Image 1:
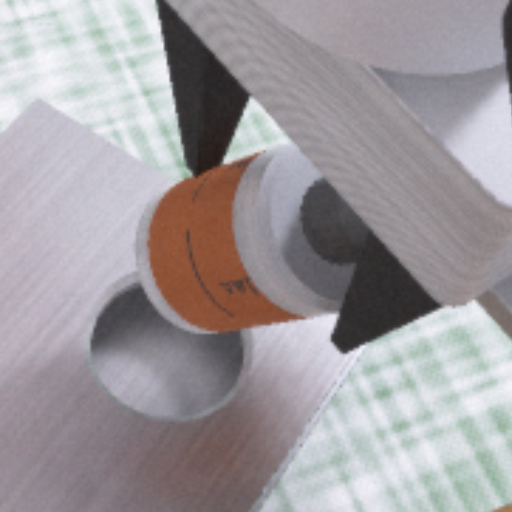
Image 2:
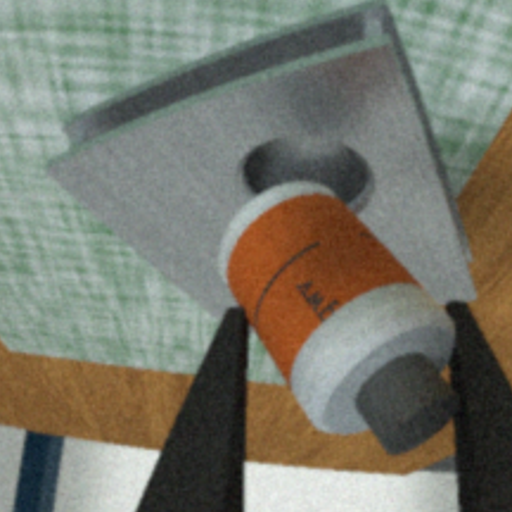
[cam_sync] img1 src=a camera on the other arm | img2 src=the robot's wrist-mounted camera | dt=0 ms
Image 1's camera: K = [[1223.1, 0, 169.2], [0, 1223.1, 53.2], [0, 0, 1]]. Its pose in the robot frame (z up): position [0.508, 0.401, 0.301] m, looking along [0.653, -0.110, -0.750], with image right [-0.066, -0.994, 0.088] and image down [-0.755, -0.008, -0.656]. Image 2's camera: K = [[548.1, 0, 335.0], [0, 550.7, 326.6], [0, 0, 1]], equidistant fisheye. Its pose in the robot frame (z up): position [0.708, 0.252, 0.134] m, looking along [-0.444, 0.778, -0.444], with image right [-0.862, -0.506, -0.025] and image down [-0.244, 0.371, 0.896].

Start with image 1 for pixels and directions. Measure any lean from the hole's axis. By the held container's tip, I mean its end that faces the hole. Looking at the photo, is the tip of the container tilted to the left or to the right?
To the left.
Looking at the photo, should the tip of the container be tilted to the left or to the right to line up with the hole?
To the right.
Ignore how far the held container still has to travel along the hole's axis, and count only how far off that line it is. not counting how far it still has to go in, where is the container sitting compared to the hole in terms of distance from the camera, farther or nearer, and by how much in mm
farther, 9 mm
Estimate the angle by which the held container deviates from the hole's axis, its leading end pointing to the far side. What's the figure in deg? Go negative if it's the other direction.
+16
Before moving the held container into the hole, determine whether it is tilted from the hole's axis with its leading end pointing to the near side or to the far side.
Far side
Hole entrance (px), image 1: [168, 340]
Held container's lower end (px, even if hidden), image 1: [197, 256]
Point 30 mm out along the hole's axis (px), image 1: [179, 278]
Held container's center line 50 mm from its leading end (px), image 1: [328, 222]
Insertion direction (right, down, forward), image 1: [-0.09, 0.66, 0.75]
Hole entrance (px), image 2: [304, 185]
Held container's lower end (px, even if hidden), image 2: [280, 237]
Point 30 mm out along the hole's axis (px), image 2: [298, 268]
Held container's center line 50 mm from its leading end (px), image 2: [384, 374]
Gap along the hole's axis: 26 mm
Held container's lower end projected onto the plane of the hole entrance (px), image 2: [287, 165]
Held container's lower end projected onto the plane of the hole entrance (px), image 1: [186, 310]
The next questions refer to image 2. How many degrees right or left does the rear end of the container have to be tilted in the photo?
30° left.
